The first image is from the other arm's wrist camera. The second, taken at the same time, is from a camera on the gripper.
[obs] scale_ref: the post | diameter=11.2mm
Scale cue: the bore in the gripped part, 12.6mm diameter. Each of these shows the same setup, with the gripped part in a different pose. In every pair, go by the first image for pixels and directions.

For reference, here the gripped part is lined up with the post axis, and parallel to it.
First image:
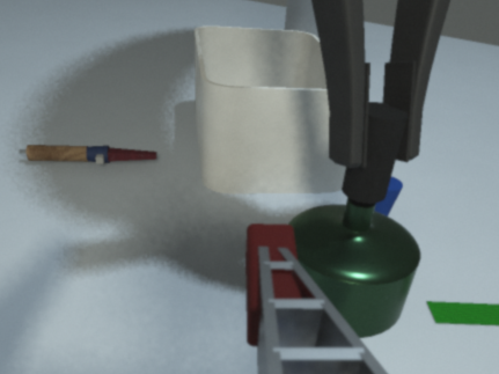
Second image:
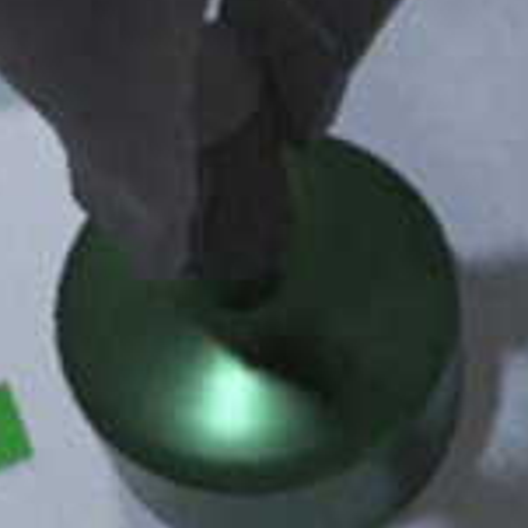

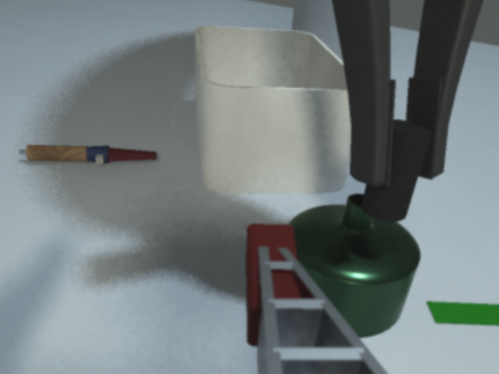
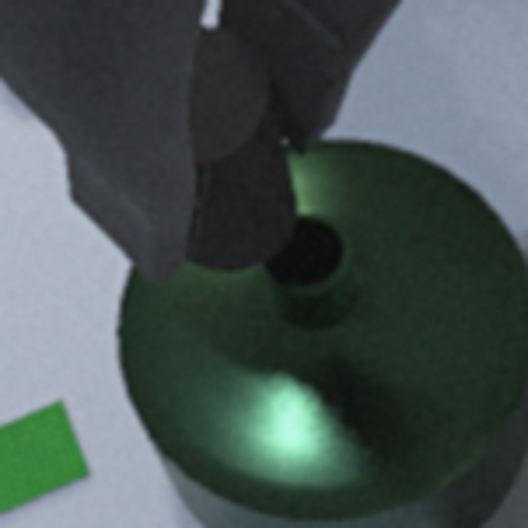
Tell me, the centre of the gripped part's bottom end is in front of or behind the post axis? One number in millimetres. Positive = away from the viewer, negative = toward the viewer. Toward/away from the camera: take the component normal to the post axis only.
-6.7
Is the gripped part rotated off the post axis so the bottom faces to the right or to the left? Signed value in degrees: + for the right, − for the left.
0
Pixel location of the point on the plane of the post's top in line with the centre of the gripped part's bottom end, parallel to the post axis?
(382, 213)

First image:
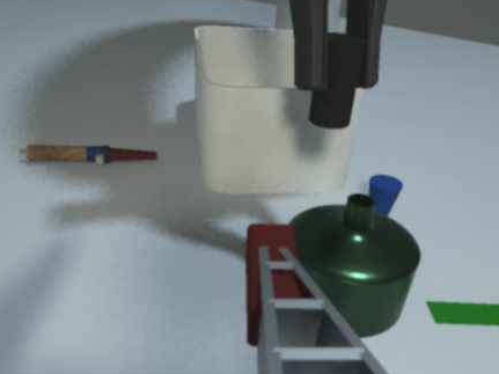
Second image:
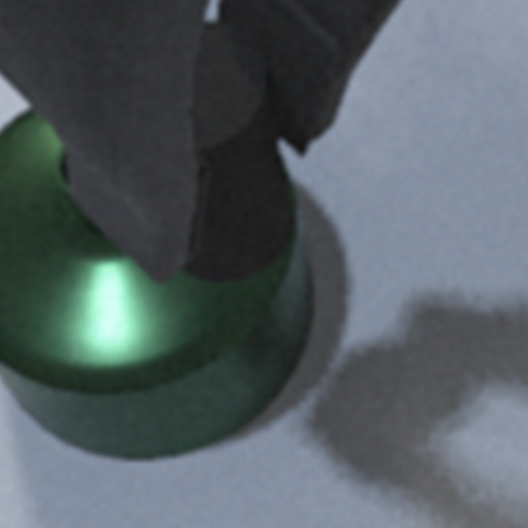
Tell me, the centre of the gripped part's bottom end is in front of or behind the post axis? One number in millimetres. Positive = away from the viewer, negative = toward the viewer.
24.6
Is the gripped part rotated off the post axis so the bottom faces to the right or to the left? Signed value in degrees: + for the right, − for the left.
1
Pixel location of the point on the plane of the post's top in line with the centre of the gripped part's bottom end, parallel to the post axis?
(321, 165)

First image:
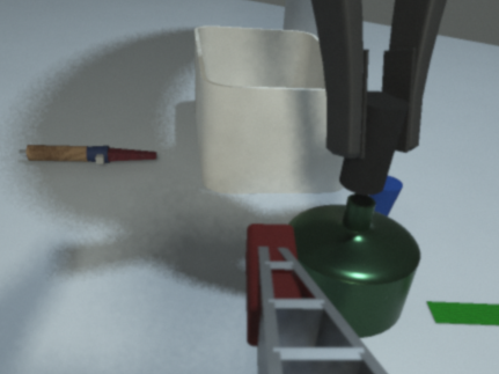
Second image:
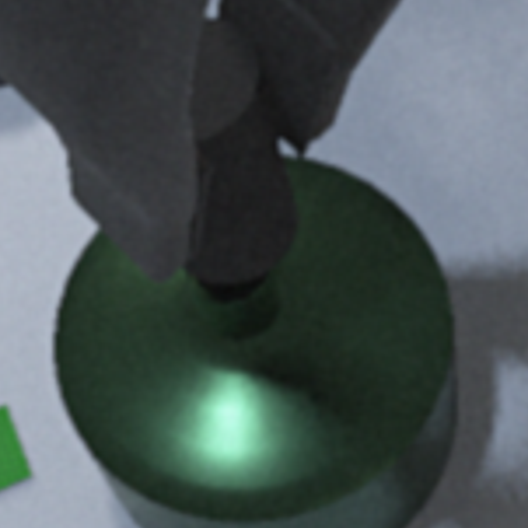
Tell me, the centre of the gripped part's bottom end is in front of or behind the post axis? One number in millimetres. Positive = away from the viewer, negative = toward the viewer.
-1.6
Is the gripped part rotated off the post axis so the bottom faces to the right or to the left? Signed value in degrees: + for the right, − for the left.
-1
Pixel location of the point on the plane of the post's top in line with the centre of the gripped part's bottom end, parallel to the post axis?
(357, 201)
